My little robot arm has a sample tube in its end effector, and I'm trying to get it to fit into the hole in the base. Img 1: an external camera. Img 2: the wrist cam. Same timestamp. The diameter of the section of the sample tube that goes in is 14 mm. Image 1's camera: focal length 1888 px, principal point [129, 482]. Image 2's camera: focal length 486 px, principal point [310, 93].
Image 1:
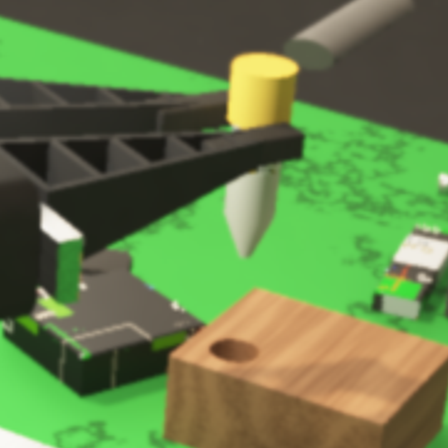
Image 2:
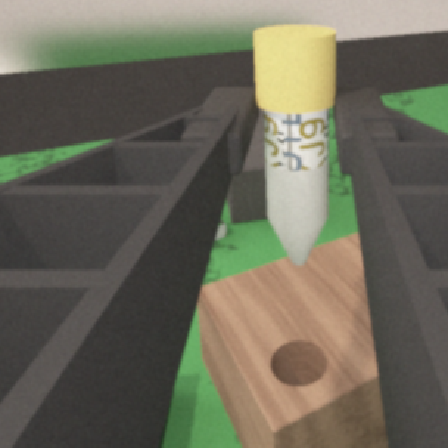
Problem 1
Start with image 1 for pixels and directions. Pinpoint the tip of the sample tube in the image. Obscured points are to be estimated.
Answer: [245, 255]
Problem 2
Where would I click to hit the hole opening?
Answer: [234, 350]
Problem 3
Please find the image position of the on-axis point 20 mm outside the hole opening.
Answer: [241, 287]
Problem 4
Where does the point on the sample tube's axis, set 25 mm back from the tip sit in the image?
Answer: [254, 171]
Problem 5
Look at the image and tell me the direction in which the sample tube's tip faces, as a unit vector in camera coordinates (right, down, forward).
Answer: [-0.06, 0.85, 0.53]
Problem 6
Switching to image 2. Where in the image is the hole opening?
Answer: [299, 362]
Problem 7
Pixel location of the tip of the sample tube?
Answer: [298, 260]
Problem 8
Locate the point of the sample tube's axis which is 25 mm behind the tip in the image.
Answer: [297, 164]
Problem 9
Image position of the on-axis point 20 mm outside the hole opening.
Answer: [298, 296]
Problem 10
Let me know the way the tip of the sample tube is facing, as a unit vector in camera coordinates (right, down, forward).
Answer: [0.01, 0.96, 0.29]
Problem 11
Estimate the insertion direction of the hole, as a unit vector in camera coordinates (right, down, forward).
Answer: [0.00, 0.96, 0.28]
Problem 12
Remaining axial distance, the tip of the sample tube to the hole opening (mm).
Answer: 30 mm
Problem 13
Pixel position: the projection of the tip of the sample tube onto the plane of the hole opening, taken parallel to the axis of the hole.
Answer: [300, 362]
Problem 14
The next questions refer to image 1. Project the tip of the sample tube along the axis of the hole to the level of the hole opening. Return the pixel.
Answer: [234, 351]
